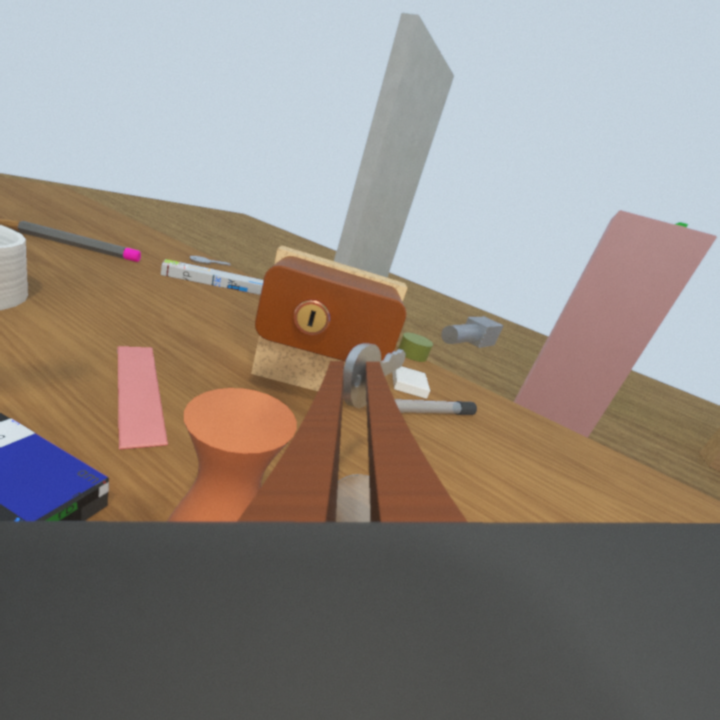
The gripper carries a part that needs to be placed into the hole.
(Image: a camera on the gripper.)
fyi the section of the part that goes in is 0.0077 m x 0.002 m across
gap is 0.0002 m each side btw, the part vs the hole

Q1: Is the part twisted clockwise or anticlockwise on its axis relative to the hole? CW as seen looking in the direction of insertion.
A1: anticlockwise
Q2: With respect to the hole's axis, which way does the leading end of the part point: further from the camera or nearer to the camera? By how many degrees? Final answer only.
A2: further, 9°
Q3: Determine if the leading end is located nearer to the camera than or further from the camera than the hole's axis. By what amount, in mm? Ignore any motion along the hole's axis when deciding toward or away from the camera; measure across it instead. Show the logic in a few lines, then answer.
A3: Leading end at (402, 355), hole at (311, 318)
Gap along the axis ≈ 32.8 mm
Pushed straight in, it lands at (395, 329)
Its miss has a component of 8.4 px further from the camera
Scale that way ≈ 1.98 px/mm
Offset = 8.4 / 1.98 = 4.2 mm
Answer: further, 4.2 mm
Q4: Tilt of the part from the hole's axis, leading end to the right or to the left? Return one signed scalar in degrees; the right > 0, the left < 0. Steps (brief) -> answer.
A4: Leading end at (402, 355)
30 mm back along its center line: (367, 372)
If it were straight, that would be at (413, 391)
The difference has a component of 44.9 px to the left
At about 2.99 px/mm, that's 44.9 / 2.99 = 15.0 mm
Its back end leans asin(15.0 / 30) = 30° that way, so its leading end points to the right
Answer: 30
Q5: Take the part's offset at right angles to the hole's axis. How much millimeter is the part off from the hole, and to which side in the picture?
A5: 40.4 mm to the right
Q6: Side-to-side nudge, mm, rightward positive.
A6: -40.4 mm
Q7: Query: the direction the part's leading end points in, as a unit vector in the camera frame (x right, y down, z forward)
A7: [0.48, -0.19, 0.85]
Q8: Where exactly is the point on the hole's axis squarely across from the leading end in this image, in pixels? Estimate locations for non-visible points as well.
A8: (302, 343)
